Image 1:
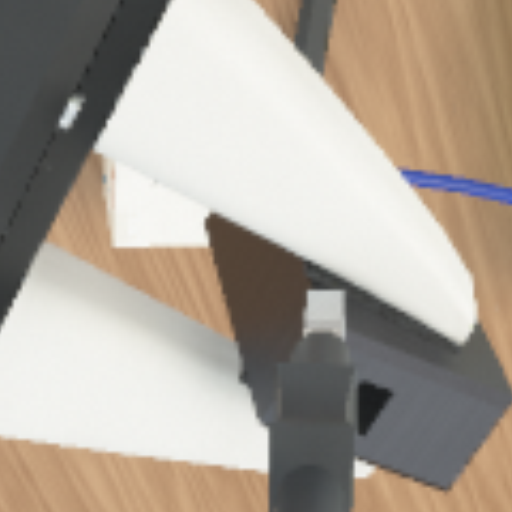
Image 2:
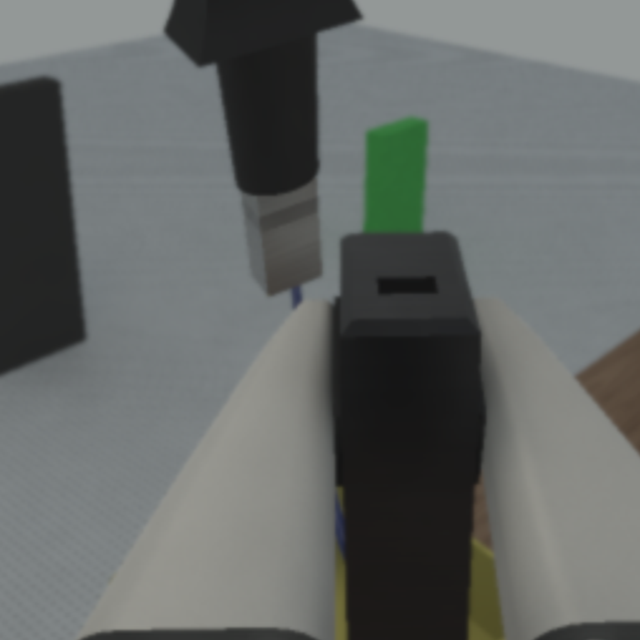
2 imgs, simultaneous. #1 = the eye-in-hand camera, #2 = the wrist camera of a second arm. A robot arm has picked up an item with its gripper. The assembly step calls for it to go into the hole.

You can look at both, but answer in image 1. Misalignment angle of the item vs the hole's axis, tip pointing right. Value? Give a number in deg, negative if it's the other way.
10
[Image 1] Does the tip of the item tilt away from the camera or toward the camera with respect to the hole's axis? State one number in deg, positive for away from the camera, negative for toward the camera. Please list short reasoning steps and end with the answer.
Tip at (325, 316)
30 mm back along its center line: (317, 419)
If it were straight, that would be at (373, 449)
The difference has a component of 41.3 px toward the camera
At about 6.7 px/mm, that's 41.3 / 6.7 = 6.2 mm
Its back end leans asin(6.2 / 30) = 12° that way, so its tip points away from the camera
Final answer: 12
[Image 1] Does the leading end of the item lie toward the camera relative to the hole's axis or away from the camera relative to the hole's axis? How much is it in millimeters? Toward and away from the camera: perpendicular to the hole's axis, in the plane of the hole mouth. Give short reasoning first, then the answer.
Image 1: tip at (325, 316), hole at (363, 408)
Image 2: tip at (286, 277), hole at (407, 285)
Let g be the gap along the axis, d the offset away from image 1's camera, and s the offset to the right in image 1
s ≈ -0.5 mm
In image 1 it looks -13.1 mm out along the axis: 0.6 g + 0.8 d = -13.1
In image 2 it looks 0.9 mm out along the axis: 0.9 g + 0.34 d + 0.28 s = 0.9
Solving: g = 10.2 mm, d = -24.1 mm
Final answer: toward, 24.1 mm
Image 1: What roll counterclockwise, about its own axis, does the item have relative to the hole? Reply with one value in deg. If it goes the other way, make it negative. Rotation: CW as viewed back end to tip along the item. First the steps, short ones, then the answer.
Across its tip, its midline runs from (308, 315) to (343, 316)
Matched to the hole, that would run from (310, 307) to (341, 324)
So it's rolled about 29° counterclockwise
Final answer: 29
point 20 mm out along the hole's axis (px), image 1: (393, 491)
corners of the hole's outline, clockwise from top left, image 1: (362, 379), (394, 392), (364, 436), (332, 424)
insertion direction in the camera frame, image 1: [-0.14, -0.62, 0.77]
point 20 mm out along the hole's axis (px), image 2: (408, 153)
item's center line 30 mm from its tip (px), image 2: (267, 62)
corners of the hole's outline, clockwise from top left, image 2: (376, 277), (435, 276), (438, 293), (378, 294)
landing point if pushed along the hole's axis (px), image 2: (290, 349)
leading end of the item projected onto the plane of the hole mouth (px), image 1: (311, 276)
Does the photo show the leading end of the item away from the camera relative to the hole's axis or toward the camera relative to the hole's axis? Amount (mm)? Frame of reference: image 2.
toward, 18.2 mm
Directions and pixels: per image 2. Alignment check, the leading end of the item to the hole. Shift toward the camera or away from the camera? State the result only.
away
